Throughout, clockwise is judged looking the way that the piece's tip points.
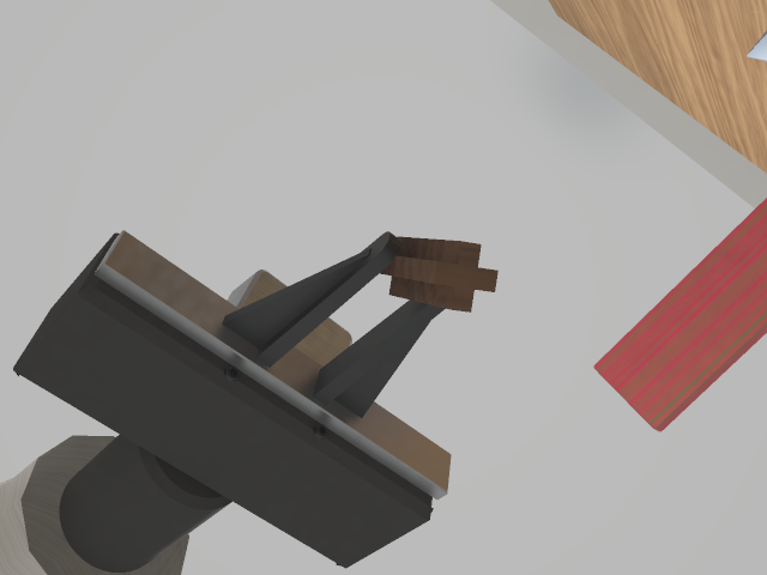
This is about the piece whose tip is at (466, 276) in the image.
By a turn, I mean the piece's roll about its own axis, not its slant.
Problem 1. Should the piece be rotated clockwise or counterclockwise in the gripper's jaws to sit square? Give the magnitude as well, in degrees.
counterclockwise, 27 degrees
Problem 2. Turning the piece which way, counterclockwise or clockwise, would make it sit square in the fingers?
counterclockwise
